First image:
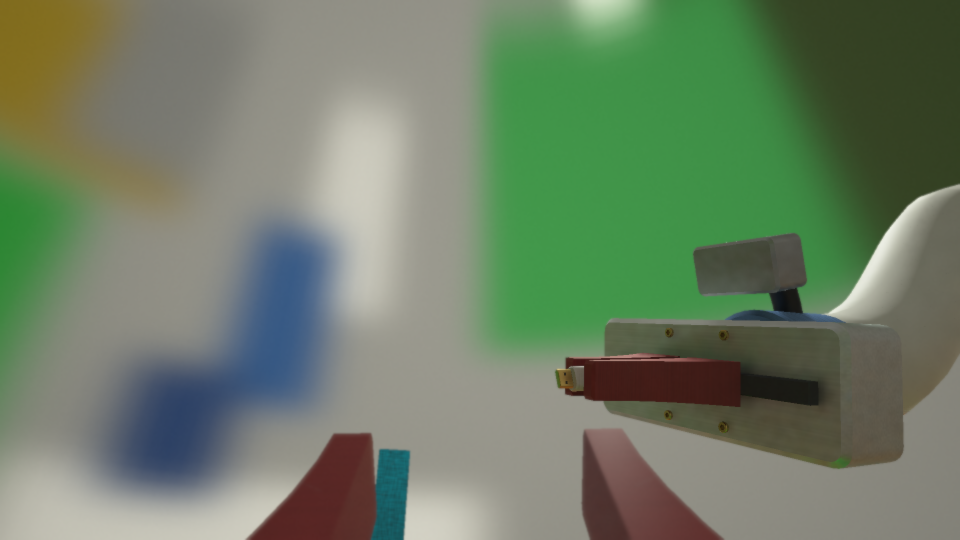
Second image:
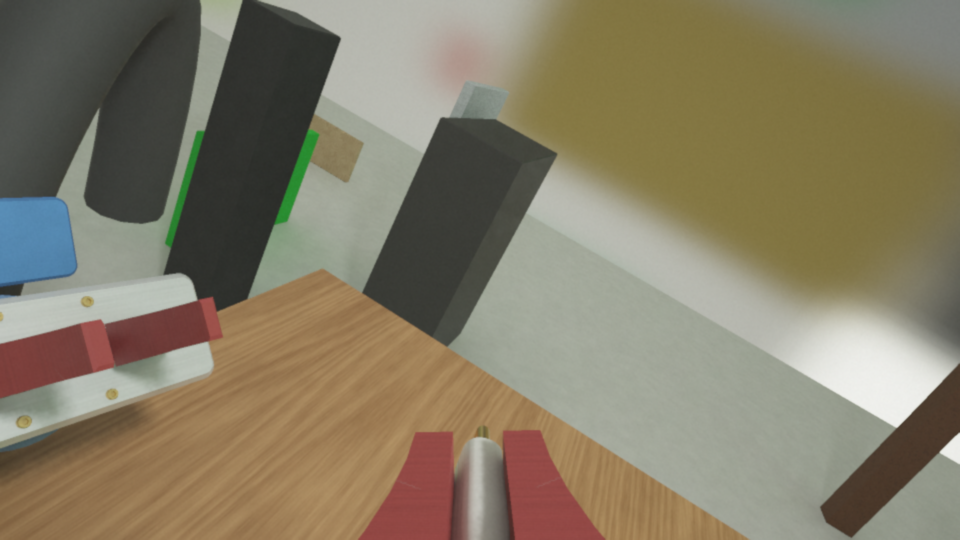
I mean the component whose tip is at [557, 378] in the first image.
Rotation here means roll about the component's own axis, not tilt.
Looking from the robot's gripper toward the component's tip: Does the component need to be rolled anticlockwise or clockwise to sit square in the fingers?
Anticlockwise
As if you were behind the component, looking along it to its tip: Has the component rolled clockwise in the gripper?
Yes
